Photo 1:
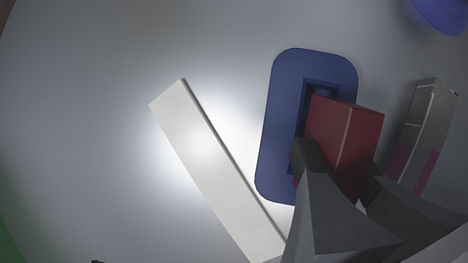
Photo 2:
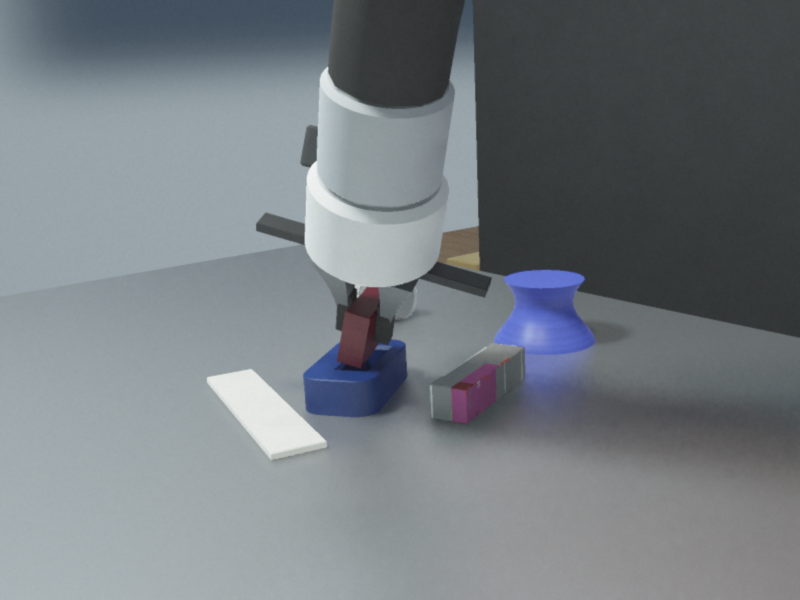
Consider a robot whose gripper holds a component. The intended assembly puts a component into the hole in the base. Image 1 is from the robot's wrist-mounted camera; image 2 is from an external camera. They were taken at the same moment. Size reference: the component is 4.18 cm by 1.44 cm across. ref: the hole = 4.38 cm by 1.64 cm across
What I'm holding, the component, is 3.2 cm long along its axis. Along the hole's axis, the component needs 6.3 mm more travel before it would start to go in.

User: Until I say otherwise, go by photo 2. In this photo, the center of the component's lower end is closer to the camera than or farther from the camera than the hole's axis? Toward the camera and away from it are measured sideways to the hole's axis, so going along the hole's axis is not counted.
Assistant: Closer
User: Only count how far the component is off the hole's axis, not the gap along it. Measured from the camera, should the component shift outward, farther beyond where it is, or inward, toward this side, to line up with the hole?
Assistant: Outward
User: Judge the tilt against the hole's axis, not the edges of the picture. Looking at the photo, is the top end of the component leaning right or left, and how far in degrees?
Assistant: Right, 12°
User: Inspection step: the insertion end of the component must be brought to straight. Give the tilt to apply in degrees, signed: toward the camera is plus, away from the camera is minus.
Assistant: 13°
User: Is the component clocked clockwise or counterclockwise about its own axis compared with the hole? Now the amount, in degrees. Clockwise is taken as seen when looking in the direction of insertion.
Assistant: 0 degrees
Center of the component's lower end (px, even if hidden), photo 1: [316, 142]
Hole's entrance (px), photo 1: [316, 130]
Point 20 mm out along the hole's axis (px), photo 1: [324, 135]
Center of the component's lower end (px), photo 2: [360, 349]
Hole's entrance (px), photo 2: [364, 357]
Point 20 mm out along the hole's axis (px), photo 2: [362, 324]
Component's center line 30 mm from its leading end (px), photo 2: [369, 303]
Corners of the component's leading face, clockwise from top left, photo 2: [361, 331], [382, 338], [360, 368], [337, 361]
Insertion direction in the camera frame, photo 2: [0.05, 0.97, 0.25]
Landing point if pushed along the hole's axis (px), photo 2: [361, 360]
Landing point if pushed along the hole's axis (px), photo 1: [314, 140]
